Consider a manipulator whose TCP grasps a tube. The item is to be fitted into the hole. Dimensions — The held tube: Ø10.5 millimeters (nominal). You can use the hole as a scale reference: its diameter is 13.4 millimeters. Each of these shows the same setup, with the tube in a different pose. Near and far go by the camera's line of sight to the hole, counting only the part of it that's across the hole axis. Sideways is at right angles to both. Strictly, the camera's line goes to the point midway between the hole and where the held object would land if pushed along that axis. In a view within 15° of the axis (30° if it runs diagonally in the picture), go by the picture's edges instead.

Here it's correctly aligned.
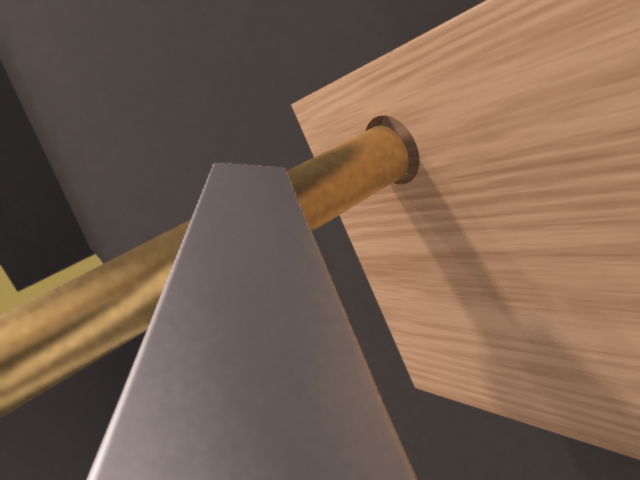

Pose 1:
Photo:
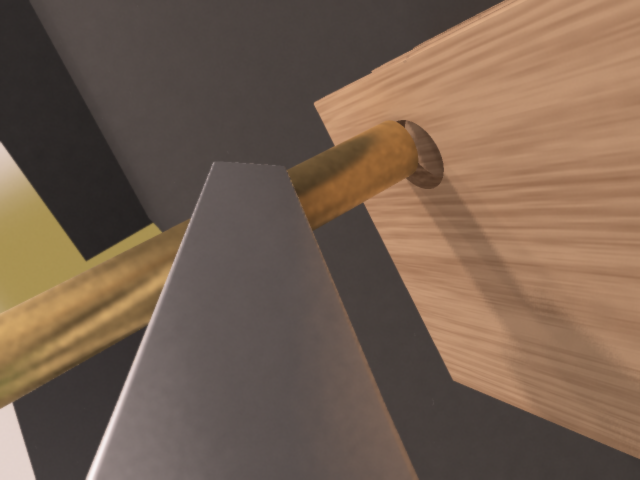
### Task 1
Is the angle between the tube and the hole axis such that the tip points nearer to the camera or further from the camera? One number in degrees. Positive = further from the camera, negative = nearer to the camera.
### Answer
1

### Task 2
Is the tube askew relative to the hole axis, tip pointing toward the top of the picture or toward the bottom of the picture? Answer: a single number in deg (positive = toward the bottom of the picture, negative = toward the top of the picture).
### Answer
4

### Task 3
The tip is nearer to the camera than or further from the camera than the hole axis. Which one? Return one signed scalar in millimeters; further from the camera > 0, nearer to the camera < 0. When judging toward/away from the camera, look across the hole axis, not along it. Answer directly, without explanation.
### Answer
1

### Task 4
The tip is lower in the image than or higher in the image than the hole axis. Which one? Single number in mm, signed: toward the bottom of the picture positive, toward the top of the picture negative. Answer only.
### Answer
-3

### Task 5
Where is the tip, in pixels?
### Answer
(397, 148)

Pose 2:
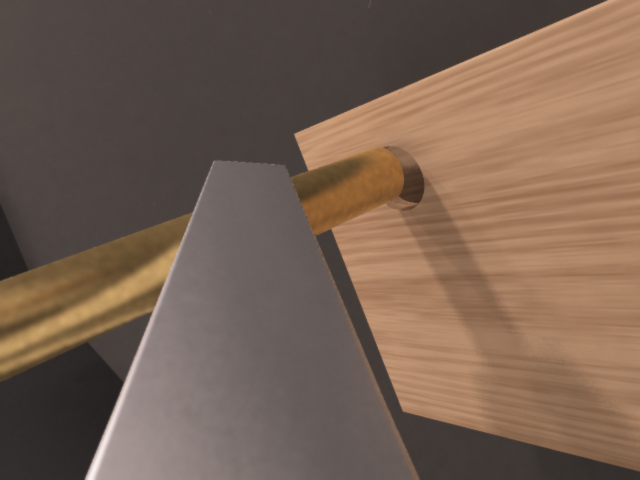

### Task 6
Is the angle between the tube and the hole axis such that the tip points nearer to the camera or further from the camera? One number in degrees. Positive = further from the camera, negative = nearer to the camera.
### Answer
-1

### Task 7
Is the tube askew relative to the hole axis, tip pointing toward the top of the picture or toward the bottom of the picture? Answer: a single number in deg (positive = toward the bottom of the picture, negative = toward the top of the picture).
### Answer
4

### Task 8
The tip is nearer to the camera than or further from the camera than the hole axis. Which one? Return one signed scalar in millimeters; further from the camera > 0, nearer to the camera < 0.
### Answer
-2

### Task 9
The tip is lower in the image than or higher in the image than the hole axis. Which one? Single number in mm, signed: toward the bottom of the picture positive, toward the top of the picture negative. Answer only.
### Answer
-2

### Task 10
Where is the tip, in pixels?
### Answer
(382, 174)

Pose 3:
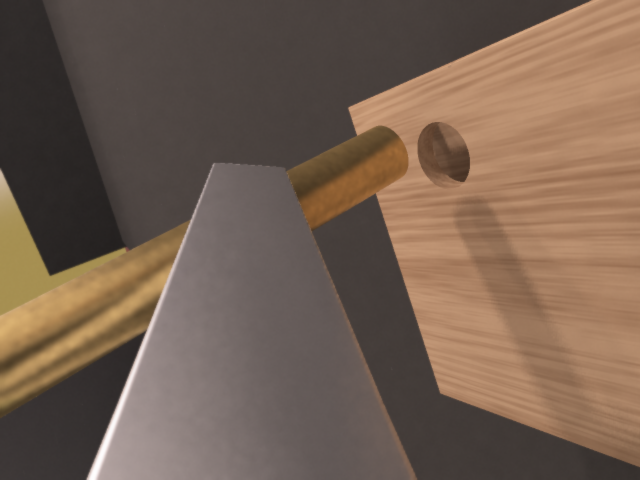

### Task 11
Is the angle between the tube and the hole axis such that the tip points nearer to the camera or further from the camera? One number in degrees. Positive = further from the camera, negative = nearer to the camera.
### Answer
2

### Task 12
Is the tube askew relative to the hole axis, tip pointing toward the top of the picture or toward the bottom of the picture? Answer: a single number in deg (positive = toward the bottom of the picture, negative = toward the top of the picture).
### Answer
-6

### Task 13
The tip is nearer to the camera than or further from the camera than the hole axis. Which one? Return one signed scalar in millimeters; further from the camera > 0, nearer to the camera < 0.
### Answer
1

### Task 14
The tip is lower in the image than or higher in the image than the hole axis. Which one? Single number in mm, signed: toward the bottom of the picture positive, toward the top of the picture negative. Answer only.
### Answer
-4

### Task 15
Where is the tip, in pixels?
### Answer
(386, 153)

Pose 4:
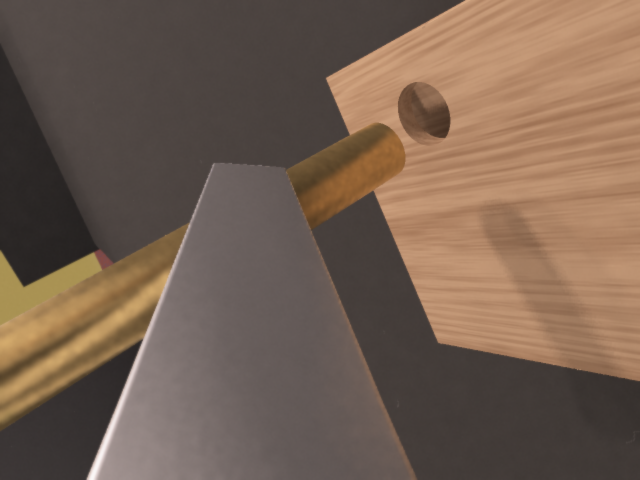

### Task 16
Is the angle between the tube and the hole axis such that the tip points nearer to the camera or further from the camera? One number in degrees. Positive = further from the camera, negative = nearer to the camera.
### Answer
1

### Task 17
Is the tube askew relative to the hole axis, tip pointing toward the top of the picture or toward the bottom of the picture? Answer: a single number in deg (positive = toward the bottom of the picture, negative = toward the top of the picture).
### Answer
-1

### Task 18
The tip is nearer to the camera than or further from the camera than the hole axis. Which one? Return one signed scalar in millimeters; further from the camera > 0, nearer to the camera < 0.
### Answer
-3

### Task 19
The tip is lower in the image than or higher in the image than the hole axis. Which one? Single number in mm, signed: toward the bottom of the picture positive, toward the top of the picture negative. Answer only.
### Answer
2

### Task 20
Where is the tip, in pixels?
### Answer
(382, 150)

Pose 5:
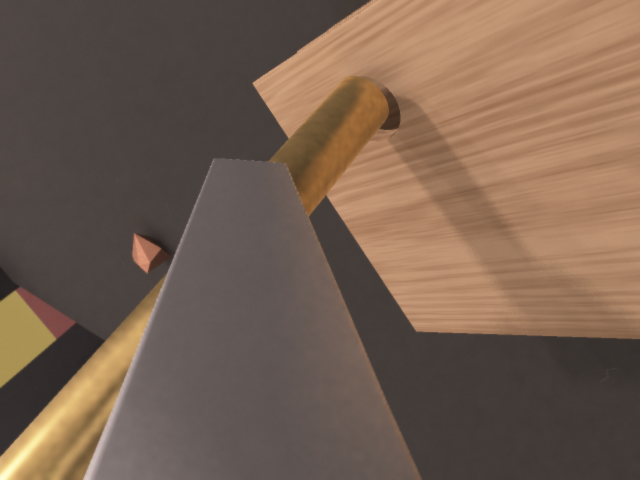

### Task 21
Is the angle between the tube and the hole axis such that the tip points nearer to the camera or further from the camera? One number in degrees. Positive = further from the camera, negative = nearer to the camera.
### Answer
-9

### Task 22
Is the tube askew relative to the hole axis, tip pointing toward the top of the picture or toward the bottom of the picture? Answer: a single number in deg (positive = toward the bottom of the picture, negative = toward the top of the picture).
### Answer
-5

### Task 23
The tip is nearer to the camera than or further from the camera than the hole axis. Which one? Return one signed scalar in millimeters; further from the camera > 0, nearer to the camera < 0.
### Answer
-4

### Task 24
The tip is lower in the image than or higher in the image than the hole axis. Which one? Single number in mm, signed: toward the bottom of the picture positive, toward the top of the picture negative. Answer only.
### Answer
-2

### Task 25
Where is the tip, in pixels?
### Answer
(363, 101)

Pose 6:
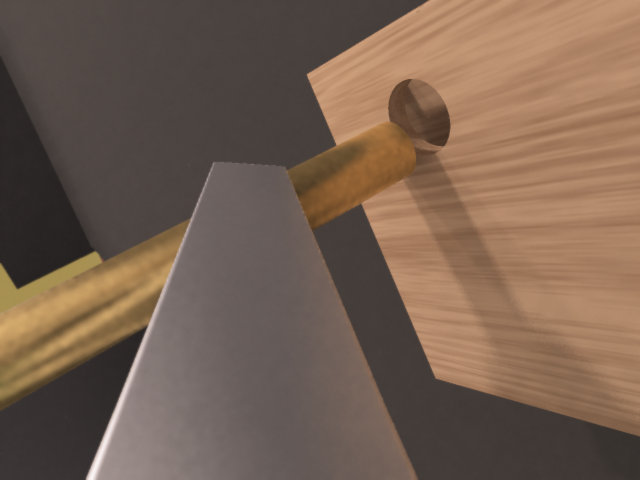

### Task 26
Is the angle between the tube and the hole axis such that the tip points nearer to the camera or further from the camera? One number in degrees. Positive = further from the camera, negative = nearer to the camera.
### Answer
-5

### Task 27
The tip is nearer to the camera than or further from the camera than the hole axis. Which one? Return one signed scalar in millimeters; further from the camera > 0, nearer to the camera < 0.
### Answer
6

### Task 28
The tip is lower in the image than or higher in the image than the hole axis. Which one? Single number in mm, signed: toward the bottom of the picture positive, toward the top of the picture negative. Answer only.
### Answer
3

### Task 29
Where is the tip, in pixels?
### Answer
(394, 150)

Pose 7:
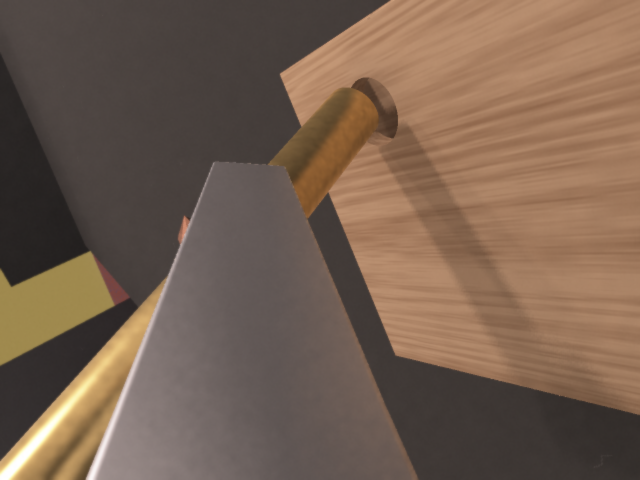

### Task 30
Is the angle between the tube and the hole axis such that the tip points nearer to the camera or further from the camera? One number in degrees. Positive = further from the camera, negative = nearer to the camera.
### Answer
8

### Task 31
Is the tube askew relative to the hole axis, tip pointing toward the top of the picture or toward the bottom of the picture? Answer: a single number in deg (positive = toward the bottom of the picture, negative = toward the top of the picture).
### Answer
-19

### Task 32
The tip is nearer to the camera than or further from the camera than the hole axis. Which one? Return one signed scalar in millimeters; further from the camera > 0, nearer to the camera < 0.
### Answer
-1

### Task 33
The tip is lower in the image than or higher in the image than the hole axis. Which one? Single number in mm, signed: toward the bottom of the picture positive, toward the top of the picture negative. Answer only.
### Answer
-1

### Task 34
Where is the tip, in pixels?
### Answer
(353, 112)
